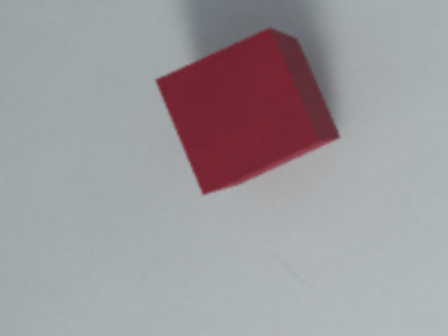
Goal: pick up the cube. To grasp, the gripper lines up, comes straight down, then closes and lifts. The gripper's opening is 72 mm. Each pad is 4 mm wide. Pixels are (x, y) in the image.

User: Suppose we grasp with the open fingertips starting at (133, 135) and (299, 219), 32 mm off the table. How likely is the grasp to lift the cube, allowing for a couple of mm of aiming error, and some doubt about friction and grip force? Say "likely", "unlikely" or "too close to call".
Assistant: unlikely
